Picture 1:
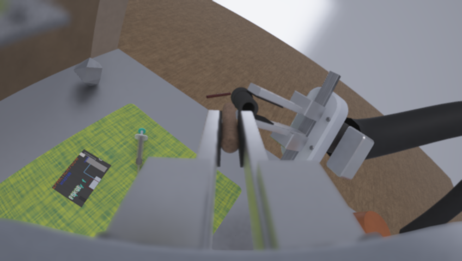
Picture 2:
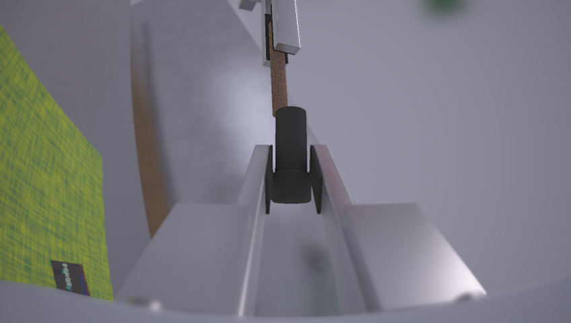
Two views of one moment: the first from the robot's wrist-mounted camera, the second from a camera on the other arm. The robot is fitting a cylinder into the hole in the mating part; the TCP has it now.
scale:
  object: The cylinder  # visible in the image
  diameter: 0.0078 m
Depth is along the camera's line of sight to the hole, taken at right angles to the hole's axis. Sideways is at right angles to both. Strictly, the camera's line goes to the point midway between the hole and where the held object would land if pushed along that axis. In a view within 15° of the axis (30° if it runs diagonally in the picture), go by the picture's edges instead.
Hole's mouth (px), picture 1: (248, 108)
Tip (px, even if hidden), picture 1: (229, 108)
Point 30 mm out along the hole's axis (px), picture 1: (257, 122)
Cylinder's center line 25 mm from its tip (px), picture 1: (229, 120)
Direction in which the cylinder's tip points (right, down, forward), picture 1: [-0.01, -0.35, 0.94]
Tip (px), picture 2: (280, 116)
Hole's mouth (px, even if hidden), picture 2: (290, 111)
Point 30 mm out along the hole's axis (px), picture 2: (290, 54)
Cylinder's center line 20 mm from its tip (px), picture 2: (278, 80)
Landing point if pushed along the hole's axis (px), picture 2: (280, 121)
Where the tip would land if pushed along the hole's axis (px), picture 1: (228, 107)
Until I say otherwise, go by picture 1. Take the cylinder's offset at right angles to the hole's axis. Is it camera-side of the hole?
Yes.
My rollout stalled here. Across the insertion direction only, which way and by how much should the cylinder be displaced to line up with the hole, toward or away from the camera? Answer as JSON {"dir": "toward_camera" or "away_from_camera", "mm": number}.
{"dir": "away_from_camera", "mm": 7.3}
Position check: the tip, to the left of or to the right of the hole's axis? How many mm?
11.2 mm left
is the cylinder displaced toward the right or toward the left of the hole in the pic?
toward the left
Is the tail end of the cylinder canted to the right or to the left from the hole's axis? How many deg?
5 degrees left
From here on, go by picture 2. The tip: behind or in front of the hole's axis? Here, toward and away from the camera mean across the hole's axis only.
Behind
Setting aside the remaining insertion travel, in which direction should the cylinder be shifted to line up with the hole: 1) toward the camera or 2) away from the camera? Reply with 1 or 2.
1
